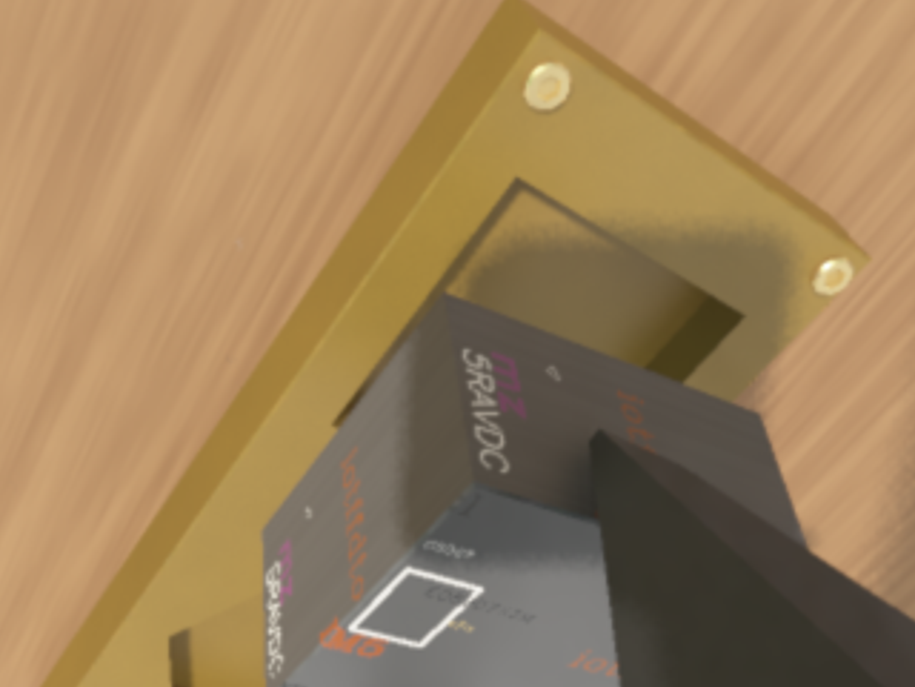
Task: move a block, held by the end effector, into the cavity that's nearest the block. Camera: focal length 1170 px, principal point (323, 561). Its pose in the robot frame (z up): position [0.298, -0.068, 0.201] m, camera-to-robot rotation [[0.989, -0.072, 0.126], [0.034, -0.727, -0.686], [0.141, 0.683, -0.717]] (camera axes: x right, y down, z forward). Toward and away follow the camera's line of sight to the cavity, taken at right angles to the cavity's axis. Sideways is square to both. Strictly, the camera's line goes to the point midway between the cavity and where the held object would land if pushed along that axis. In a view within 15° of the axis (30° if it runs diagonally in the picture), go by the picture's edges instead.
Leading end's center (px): (499, 472)
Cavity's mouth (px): (536, 371)
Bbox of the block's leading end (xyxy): [262, 289, 759, 602]
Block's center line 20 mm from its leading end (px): (518, 584)
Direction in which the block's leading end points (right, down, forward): [-0.05, -0.81, 0.58]
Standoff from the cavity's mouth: 36.9 mm
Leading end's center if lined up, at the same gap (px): (602, 507)
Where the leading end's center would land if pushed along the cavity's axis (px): (444, 335)
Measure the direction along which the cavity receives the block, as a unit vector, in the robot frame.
[0.00, 0.00, -1.00]
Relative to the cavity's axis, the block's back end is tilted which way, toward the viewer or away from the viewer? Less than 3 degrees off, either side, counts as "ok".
Away
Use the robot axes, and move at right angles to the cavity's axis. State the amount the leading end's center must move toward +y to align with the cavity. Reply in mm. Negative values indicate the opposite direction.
-8.3
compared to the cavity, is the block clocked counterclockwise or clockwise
counterclockwise
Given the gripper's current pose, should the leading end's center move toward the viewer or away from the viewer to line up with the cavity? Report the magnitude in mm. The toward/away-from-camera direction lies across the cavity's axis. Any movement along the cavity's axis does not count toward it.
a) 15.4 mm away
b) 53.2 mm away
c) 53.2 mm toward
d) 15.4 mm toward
a
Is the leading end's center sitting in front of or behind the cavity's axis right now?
In front
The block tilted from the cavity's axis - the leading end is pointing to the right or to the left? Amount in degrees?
9 degrees right
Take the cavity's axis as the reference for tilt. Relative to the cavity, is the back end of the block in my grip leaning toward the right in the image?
No
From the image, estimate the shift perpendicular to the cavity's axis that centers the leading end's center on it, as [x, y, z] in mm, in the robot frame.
[17.5, -8.3, 0.0]
